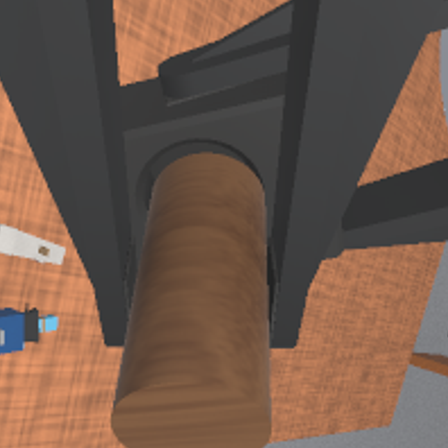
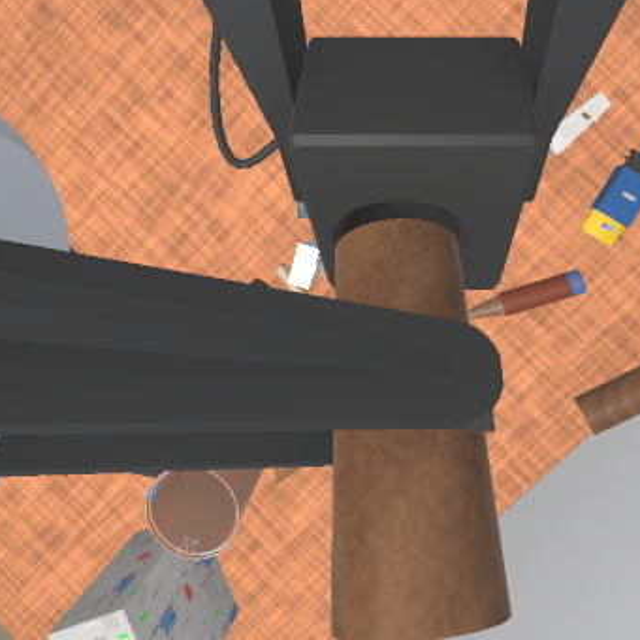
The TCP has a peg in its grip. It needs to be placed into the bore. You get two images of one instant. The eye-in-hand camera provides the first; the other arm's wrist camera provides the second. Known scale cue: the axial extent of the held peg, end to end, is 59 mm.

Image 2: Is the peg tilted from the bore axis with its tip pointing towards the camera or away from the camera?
towards

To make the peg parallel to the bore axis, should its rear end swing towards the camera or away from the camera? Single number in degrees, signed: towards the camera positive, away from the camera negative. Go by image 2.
4
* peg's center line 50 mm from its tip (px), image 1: (194, 383)

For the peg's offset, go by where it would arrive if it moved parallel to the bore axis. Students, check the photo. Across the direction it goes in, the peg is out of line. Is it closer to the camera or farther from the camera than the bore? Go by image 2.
Closer

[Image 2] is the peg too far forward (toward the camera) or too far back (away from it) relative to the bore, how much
too far forward, 2.1 mm
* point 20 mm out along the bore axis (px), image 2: (399, 330)
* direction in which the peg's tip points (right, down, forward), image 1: [0.05, -0.75, 0.66]
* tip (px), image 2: (396, 249)
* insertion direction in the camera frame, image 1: [0.00, -0.69, 0.73]

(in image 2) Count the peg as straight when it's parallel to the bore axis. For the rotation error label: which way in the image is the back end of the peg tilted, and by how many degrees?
Right, 5°
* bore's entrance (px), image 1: (200, 200)
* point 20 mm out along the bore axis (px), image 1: (199, 251)
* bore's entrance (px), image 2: (401, 241)
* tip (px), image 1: (208, 203)
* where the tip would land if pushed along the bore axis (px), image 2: (397, 236)
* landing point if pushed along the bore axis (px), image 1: (208, 195)
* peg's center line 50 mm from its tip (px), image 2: (416, 543)

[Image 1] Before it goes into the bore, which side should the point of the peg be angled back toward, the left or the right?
It should be angled back toward the left.

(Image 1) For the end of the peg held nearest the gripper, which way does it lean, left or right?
left
